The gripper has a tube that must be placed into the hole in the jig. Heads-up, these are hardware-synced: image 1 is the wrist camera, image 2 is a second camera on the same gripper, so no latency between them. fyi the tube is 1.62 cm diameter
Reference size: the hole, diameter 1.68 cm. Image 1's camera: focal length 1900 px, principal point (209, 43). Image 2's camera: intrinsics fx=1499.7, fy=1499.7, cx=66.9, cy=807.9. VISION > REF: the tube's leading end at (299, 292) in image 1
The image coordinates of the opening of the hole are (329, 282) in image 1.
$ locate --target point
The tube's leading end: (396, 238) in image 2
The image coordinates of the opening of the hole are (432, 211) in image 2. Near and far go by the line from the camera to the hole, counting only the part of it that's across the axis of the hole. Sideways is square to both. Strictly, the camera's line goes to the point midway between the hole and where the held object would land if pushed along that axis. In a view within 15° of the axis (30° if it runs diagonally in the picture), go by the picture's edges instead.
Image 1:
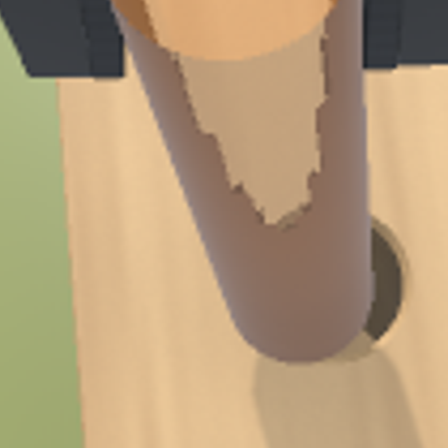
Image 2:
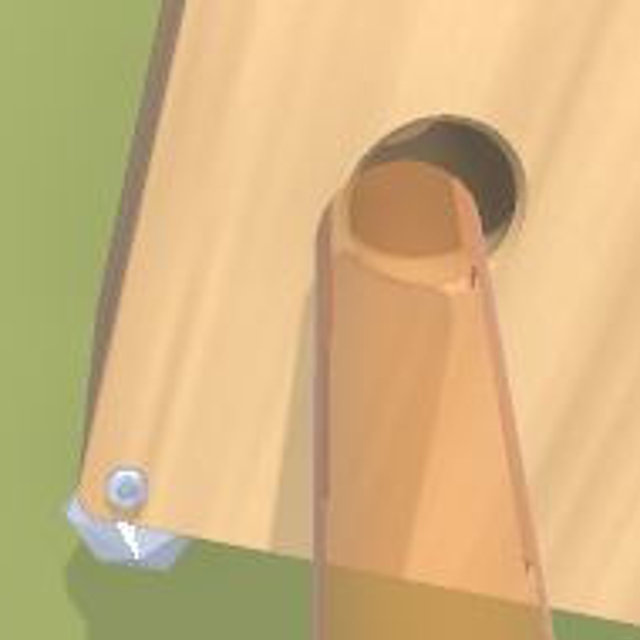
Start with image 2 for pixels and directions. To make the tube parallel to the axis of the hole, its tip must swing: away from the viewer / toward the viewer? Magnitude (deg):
away, 1 deg
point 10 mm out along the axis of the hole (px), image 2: (445, 250)
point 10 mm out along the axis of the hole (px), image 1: (330, 256)
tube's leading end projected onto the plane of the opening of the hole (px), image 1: (299, 302)
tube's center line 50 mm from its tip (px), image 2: (420, 521)
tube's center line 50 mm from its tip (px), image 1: (273, 165)
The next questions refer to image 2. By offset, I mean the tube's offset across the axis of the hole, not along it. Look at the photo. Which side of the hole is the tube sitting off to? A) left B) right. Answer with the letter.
A
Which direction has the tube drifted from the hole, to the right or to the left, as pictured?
It has drifted to the left.
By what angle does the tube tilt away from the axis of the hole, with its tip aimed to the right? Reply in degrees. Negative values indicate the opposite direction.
4
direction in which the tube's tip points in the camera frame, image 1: [0.09, 0.34, 0.94]
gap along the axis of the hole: 4.1 mm
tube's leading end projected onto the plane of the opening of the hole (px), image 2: (392, 222)
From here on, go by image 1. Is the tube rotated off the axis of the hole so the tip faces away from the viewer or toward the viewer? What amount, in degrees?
away, 4 deg
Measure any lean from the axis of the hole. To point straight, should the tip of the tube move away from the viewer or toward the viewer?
toward
